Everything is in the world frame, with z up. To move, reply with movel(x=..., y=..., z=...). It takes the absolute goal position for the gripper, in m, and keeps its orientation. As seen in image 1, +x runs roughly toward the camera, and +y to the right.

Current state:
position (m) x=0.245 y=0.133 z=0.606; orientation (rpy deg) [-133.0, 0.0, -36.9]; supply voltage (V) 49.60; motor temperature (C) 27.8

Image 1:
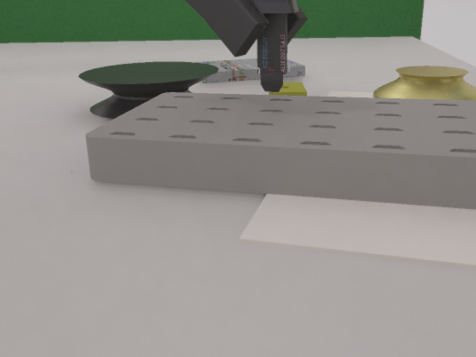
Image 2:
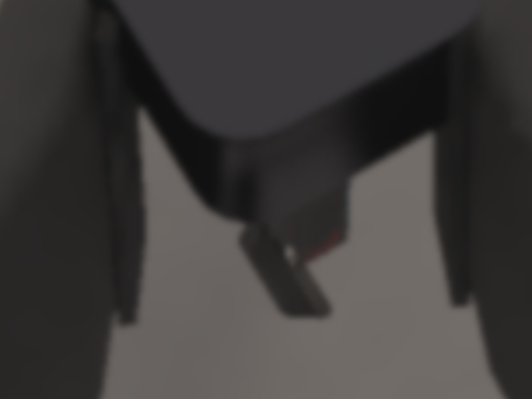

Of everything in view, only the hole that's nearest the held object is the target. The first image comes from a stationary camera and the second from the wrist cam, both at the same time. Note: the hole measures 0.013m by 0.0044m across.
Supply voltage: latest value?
49.60 V
